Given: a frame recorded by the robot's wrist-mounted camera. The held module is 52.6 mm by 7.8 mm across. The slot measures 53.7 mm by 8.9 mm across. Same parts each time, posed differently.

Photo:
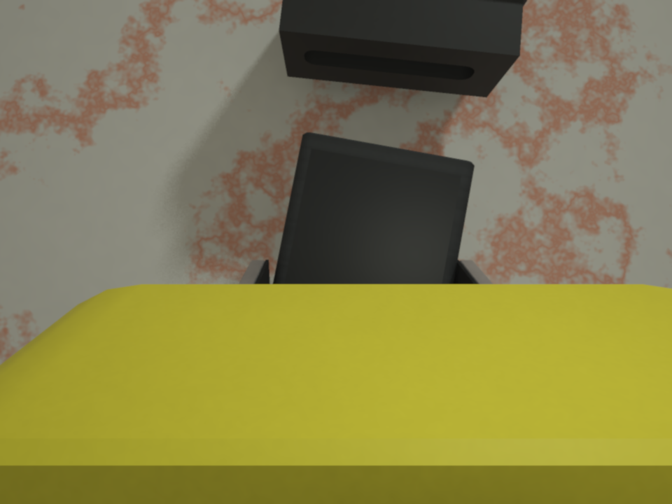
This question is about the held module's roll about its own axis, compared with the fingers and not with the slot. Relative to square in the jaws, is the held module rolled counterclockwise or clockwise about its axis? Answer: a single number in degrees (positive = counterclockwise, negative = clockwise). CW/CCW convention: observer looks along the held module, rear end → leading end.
2
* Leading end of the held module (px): [387, 149]

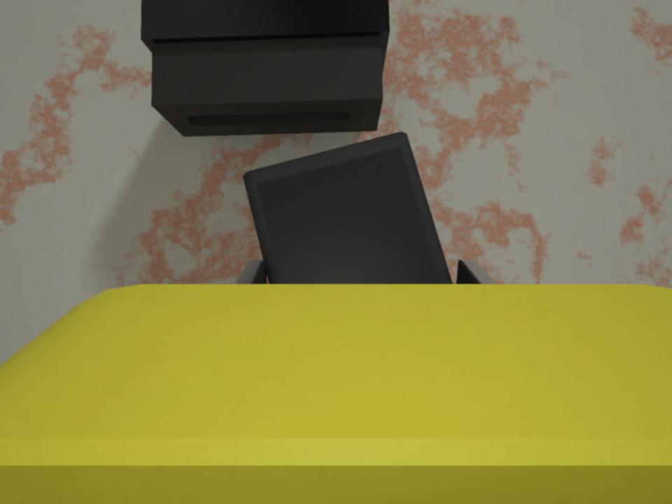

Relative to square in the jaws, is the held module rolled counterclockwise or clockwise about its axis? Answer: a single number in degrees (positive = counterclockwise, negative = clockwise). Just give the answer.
0
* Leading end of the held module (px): [324, 154]

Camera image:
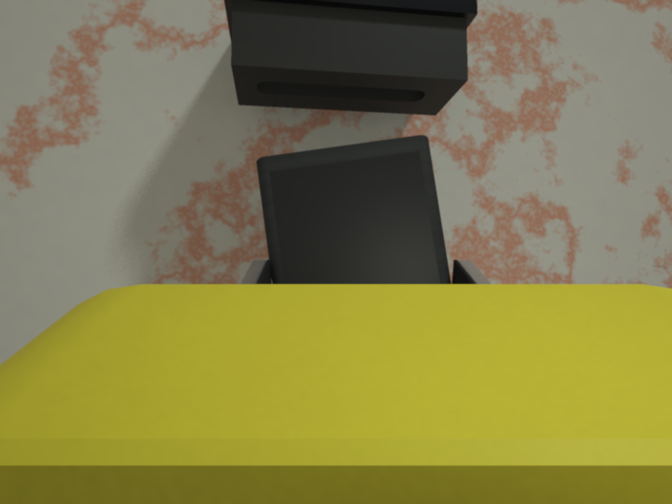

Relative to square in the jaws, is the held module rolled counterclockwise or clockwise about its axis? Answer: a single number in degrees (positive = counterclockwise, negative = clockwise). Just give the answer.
0
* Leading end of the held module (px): [341, 148]

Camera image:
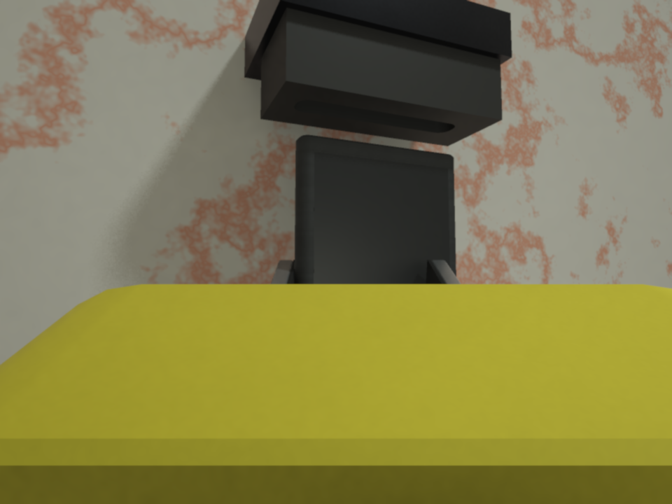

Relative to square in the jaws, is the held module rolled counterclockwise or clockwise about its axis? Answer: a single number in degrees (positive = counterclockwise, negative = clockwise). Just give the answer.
-22
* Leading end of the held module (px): [379, 148]

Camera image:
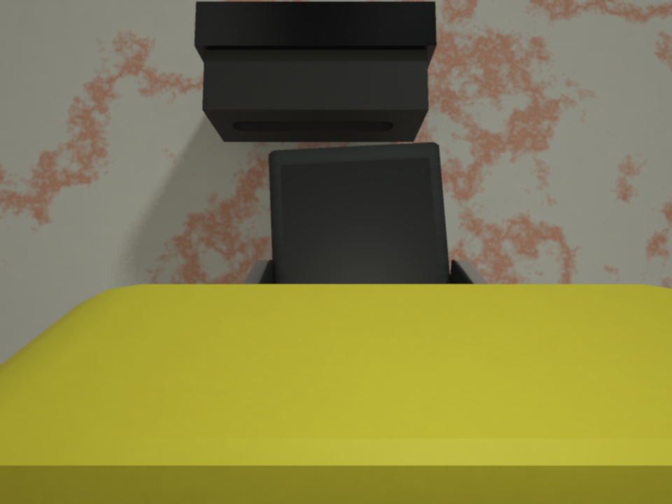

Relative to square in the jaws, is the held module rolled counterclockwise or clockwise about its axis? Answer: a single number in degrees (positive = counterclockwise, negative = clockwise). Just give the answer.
0
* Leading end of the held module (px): [353, 149]

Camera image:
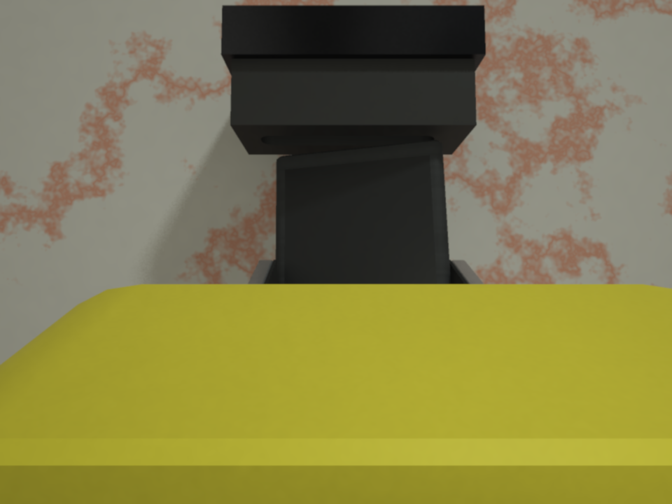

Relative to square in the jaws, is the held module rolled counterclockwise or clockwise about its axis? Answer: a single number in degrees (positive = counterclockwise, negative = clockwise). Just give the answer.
13
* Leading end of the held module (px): [356, 152]
